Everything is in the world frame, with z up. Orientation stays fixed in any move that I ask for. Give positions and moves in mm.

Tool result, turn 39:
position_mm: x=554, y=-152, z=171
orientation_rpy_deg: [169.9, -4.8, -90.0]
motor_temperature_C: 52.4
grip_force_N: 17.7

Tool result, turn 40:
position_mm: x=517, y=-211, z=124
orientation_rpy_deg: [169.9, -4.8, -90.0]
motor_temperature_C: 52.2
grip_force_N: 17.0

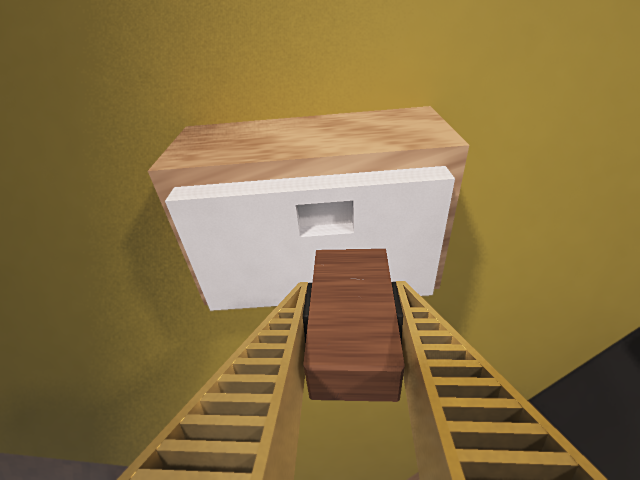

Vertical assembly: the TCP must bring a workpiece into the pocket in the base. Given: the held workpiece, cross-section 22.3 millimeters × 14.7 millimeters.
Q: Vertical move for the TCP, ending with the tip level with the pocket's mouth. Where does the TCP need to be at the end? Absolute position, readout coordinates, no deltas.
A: x=517, y=-211, z=84

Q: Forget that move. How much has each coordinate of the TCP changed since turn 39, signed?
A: x=-37, y=-59, z=-47

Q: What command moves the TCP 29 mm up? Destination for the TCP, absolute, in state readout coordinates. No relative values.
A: x=517, y=-211, z=153

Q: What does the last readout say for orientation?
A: [169.9, -4.8, -90.0]
